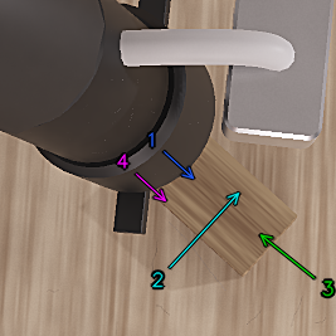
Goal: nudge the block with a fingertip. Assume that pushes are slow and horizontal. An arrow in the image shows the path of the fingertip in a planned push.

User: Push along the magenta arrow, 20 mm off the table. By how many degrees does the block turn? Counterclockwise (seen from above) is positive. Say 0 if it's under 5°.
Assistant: 10
